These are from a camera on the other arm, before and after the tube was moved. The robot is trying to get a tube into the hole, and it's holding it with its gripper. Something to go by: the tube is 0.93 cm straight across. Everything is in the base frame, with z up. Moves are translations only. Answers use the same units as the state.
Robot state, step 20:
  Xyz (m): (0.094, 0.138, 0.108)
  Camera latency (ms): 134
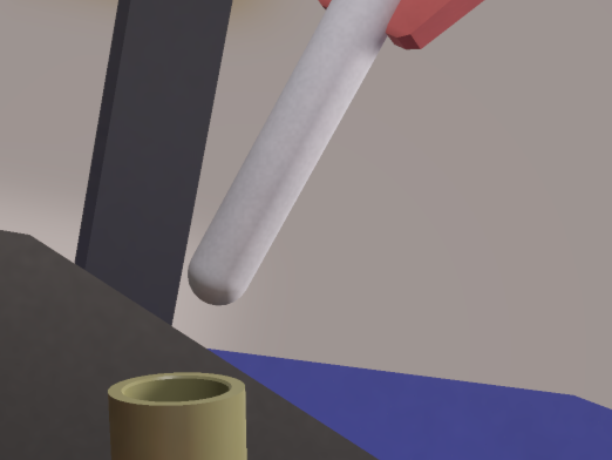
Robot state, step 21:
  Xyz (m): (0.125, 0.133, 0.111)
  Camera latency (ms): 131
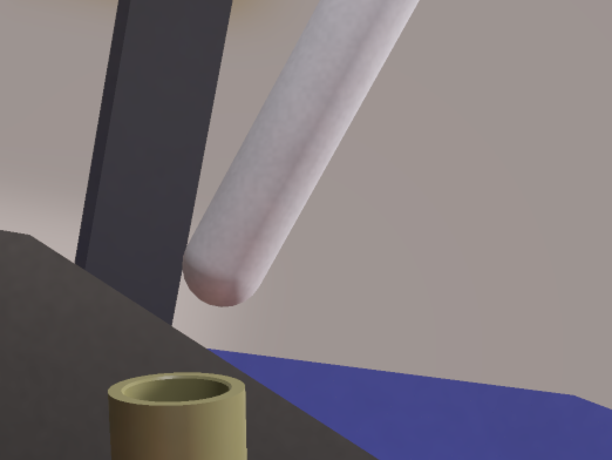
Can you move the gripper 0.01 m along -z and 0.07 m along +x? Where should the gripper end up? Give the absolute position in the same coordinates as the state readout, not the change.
(0.195, 0.133, 0.101)
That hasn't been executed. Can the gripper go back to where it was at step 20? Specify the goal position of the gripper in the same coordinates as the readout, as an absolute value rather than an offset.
(0.094, 0.138, 0.108)
